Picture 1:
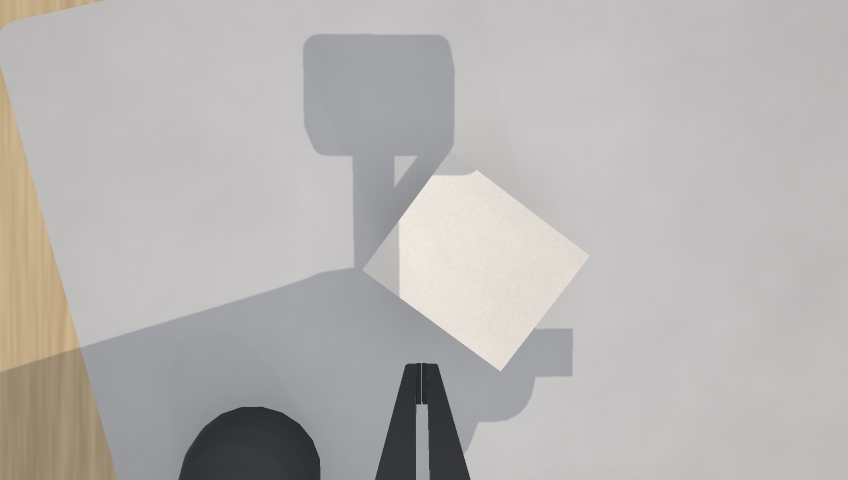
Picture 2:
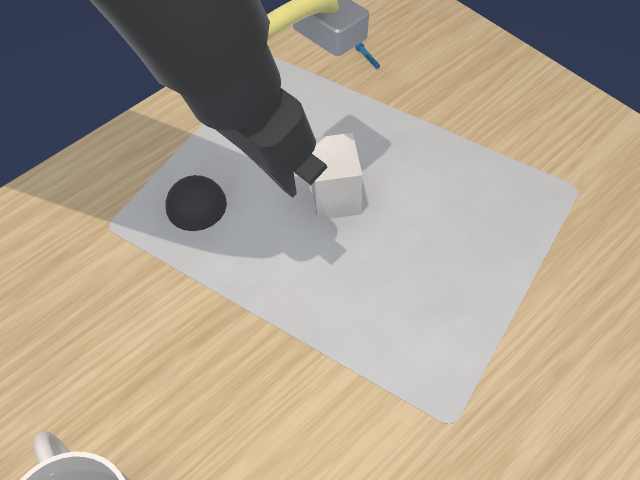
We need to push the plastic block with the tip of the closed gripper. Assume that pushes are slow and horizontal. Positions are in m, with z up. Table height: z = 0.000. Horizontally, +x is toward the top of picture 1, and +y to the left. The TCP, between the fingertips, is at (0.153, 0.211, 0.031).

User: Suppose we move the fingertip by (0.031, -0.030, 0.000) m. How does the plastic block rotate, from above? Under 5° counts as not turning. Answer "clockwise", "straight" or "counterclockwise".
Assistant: counterclockwise

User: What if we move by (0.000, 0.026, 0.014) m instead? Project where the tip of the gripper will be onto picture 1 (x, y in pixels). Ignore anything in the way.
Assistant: (338, 386)

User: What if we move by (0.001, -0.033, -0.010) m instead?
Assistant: (508, 356)

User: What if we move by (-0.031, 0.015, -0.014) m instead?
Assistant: (383, 433)

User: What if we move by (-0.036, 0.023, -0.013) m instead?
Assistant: (362, 446)

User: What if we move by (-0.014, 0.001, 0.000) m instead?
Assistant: (418, 406)
